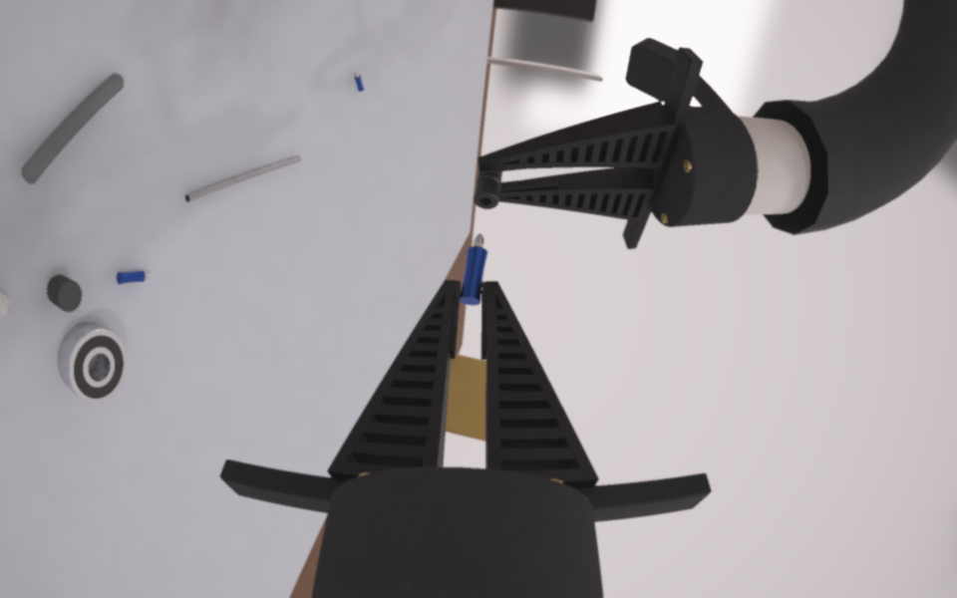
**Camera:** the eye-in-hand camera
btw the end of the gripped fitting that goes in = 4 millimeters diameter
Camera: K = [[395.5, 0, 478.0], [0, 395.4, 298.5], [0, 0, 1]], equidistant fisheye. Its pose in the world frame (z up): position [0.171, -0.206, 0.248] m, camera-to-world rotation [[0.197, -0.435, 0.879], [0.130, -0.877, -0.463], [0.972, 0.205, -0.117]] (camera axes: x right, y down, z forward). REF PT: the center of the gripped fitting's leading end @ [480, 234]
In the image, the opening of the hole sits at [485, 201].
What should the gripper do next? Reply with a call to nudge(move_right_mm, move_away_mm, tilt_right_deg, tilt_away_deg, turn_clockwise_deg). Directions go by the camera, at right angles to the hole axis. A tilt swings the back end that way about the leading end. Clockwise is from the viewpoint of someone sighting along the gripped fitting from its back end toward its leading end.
nudge(0.2, -1.1, 0, -6, 0)
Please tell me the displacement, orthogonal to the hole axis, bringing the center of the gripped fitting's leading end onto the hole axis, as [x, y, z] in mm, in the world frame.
[-0.6, 0.9, 0.3]
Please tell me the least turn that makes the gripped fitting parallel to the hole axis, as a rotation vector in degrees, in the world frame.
[-1, 0, -6]
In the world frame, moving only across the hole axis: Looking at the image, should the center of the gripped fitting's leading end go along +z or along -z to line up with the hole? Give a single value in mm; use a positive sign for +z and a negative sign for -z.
0.3
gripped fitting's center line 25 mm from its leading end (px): [470, 293]
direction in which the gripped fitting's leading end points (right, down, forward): [0.14, -0.92, 0.36]
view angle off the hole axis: 49°
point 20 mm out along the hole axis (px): [479, 240]
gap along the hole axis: 16.4 mm
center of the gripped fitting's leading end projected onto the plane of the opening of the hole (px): [485, 203]
